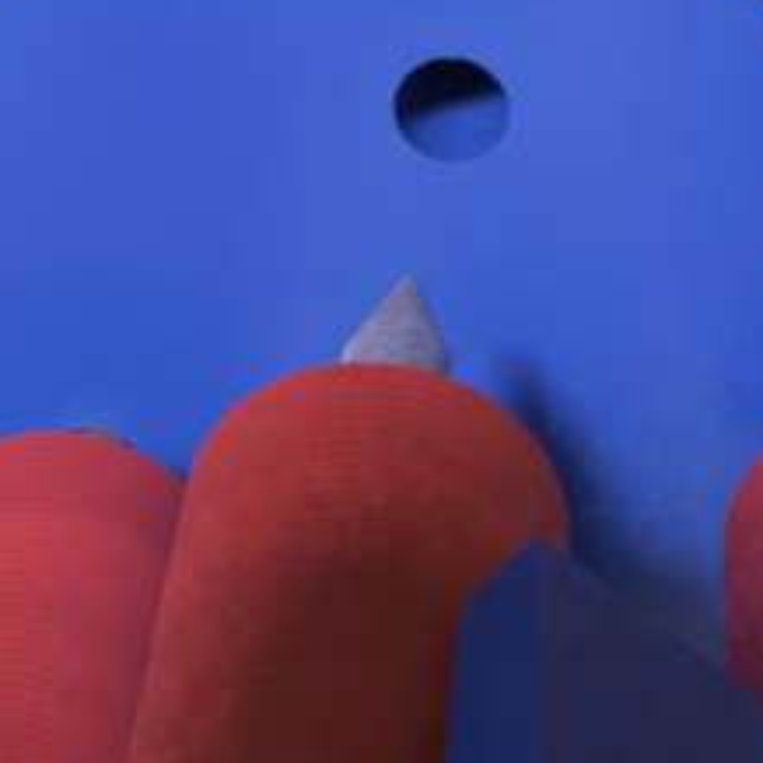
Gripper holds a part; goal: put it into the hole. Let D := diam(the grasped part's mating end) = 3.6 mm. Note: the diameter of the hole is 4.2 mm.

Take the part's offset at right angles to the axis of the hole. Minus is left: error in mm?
-0.8 mm
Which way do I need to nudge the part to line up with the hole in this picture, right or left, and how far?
Right, 0.8 mm
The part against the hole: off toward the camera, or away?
away
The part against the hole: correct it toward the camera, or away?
toward the camera
